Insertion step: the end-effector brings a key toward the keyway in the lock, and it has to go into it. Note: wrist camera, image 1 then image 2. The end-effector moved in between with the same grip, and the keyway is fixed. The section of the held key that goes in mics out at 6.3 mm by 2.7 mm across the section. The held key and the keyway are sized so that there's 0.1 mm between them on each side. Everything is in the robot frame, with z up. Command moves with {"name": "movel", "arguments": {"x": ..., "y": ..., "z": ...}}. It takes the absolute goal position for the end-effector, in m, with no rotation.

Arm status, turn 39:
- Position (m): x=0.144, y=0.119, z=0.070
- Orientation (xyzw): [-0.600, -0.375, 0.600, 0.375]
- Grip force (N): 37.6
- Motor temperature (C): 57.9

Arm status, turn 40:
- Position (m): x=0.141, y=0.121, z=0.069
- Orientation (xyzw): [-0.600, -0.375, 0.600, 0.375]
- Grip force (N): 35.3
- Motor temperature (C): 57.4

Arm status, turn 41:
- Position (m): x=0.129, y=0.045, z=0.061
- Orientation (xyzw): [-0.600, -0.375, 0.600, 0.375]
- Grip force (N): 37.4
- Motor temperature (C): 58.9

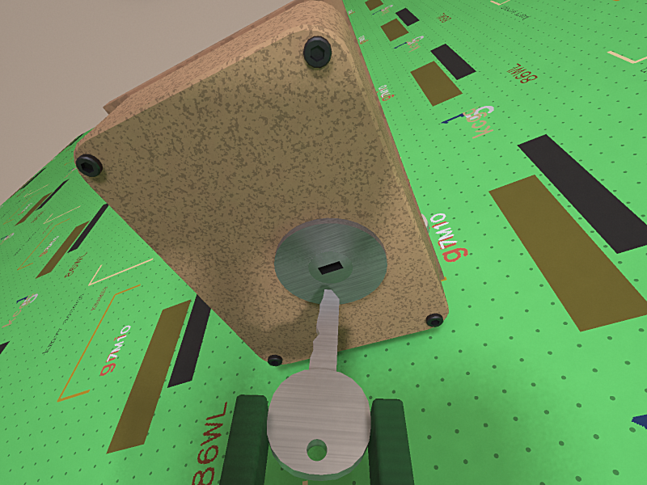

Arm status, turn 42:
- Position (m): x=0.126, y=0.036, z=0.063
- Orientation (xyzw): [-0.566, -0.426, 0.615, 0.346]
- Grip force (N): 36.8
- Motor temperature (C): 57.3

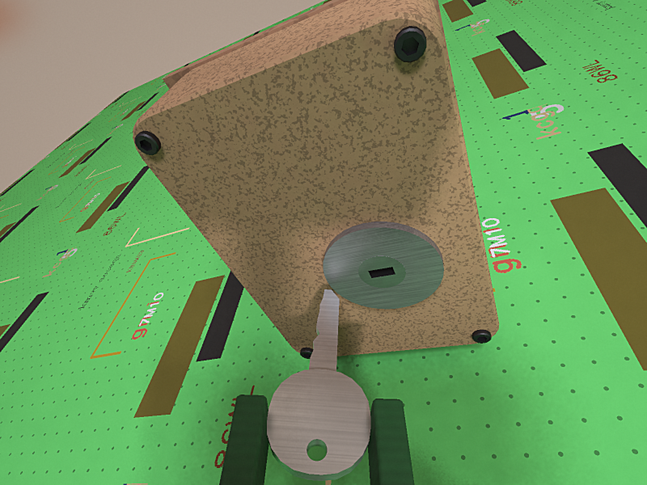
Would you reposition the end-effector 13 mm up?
{"name": "movel", "arguments": {"x": 0.126, "y": 0.036, "z": 0.076}}
